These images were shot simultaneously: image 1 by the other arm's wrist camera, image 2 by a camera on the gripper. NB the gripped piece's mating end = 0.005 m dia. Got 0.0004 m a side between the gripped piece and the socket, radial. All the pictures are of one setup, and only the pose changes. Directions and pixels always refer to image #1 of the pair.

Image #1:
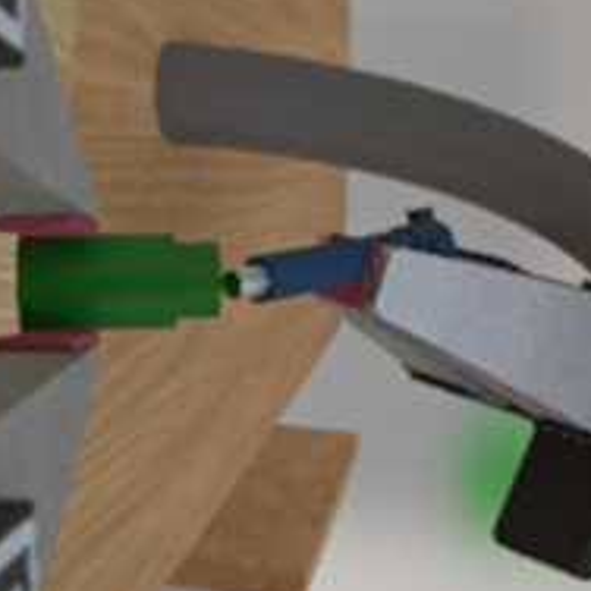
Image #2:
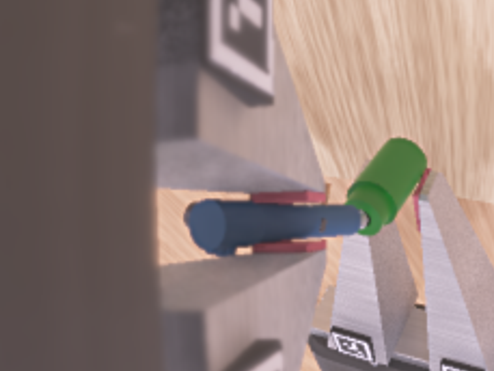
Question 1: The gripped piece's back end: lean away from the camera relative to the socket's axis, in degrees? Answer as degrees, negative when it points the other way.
34

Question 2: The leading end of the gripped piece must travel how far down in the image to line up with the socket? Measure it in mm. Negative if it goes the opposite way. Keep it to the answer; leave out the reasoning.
-1

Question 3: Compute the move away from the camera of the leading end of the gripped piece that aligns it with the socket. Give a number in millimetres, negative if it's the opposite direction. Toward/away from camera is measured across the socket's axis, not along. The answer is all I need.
-2

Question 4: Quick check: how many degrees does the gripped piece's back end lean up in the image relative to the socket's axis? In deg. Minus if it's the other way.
7
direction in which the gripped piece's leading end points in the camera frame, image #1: [-0.81, 0.14, -0.57]
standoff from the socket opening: 3 mm

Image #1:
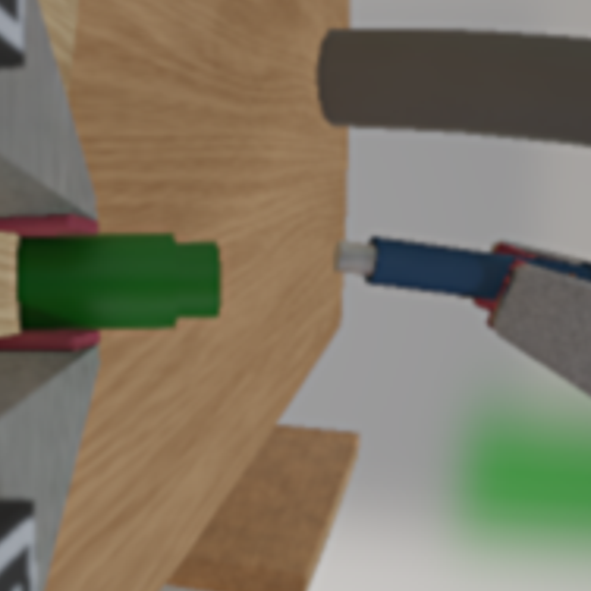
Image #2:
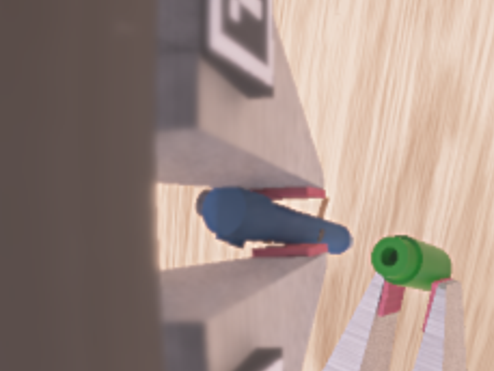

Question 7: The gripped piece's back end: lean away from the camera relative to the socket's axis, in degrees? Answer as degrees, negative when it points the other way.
-1

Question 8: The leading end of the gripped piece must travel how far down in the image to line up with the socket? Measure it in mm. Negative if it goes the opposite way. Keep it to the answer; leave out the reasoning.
3

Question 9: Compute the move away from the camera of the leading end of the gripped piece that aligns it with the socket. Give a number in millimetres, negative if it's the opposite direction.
-1

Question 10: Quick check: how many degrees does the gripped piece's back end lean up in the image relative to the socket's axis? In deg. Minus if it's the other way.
-8
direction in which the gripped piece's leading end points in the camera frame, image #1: [-0.99, -0.12, 0.00]
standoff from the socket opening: 19 mm
